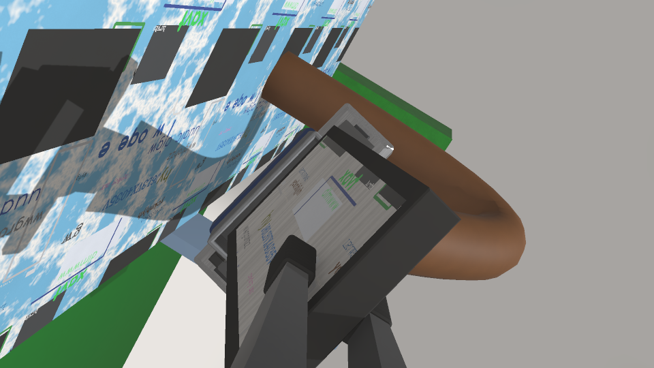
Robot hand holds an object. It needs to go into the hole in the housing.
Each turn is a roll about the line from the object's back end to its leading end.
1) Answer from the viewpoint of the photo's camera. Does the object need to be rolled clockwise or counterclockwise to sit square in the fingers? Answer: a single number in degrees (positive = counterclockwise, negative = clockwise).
11
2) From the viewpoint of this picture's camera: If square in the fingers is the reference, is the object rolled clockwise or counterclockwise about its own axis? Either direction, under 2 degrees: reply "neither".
clockwise
